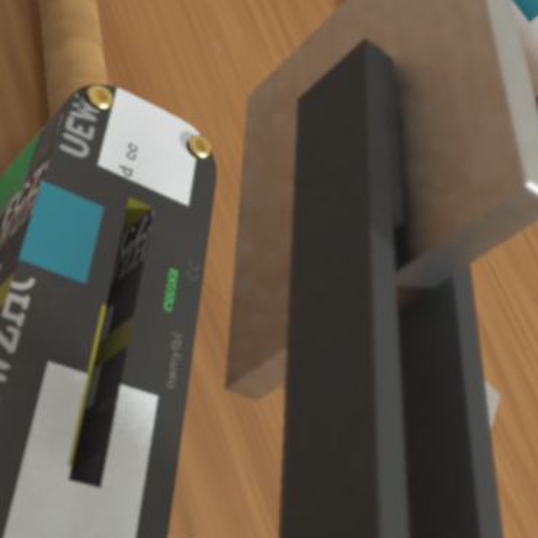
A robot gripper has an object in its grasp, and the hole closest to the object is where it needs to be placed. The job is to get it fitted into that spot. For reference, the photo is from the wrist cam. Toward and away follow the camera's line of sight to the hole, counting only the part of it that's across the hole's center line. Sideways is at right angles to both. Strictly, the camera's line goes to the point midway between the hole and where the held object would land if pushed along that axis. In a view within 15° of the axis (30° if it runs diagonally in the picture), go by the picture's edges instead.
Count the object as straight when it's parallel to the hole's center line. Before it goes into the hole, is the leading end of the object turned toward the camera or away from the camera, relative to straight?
toward
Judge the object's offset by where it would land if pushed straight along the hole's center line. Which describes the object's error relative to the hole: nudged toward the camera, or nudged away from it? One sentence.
It's nudged away from the camera.
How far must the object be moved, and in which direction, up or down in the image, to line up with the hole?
1 mm up
